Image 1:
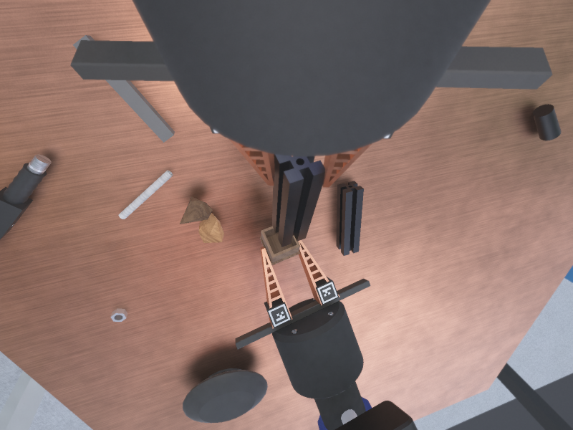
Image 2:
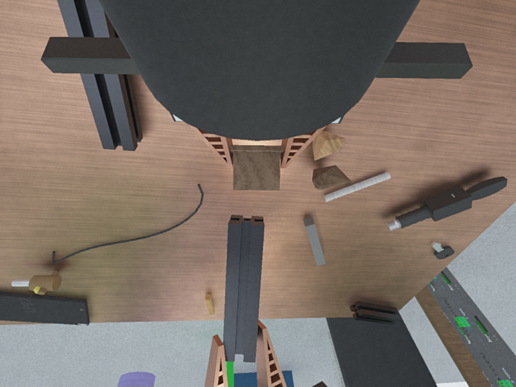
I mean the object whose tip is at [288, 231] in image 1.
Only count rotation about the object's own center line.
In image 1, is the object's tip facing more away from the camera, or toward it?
Away

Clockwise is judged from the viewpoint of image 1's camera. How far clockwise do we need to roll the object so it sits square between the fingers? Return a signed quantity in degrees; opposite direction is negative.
+26
